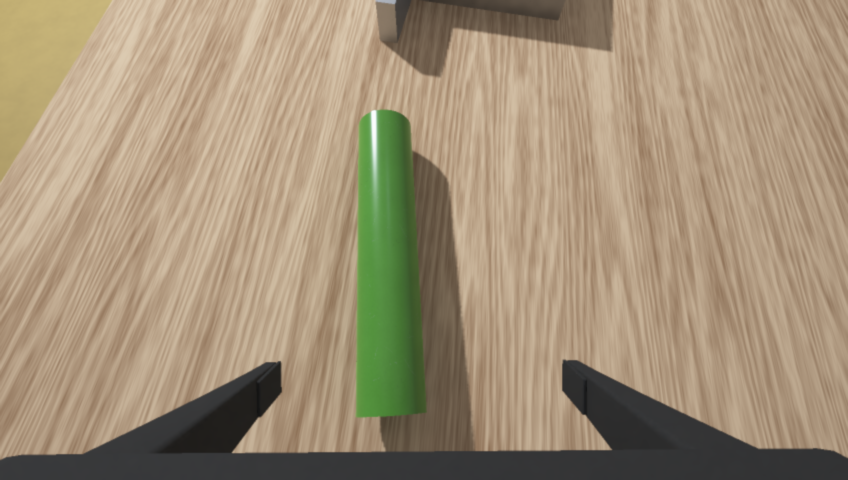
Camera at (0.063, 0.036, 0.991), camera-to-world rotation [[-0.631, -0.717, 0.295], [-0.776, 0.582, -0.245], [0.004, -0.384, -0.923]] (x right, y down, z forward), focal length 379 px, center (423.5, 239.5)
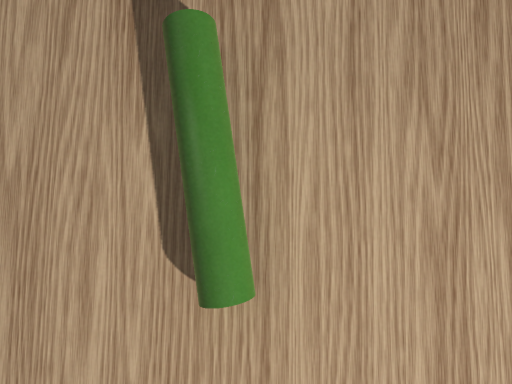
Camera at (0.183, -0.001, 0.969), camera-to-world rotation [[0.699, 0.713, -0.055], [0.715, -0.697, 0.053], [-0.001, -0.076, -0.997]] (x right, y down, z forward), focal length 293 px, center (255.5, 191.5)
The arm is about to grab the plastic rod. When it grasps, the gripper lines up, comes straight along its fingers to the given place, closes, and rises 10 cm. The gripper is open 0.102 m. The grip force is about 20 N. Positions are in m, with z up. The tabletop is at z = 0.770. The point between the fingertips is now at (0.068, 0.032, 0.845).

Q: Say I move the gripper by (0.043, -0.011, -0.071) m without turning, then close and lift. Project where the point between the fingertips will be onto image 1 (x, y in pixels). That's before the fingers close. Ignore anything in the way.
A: (390, 308)

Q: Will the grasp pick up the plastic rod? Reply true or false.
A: true

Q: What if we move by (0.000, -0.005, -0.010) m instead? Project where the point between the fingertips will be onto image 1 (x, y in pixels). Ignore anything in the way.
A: (432, 367)

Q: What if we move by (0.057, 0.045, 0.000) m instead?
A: (236, 330)
